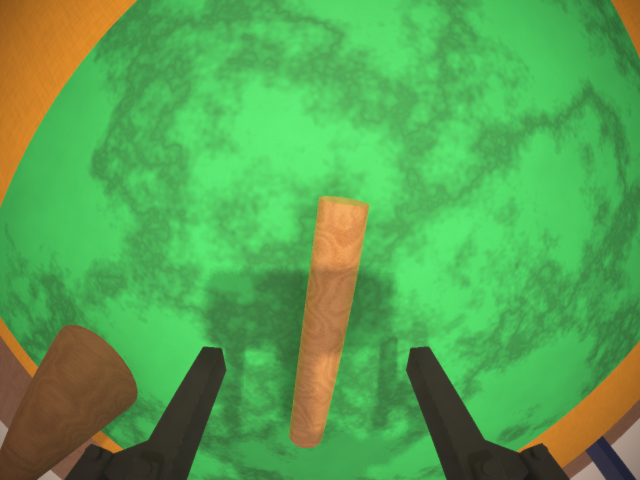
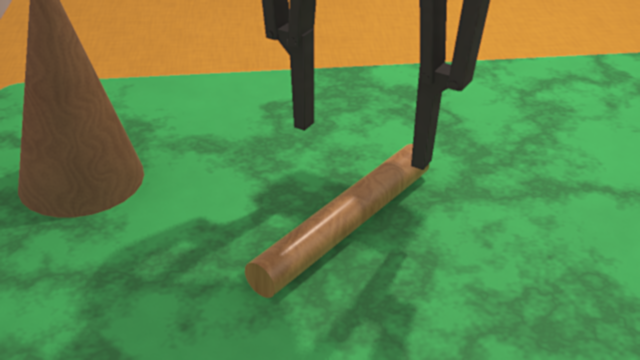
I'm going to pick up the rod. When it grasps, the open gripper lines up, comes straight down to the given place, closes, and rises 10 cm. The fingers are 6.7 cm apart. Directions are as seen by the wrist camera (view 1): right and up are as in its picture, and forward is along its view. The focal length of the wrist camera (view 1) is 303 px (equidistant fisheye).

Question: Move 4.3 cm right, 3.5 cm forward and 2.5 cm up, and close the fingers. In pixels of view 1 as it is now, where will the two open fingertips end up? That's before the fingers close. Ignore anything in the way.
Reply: (338, 281) and (472, 278)

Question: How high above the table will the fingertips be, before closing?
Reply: 0.6 cm

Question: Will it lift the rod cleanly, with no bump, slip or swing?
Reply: No
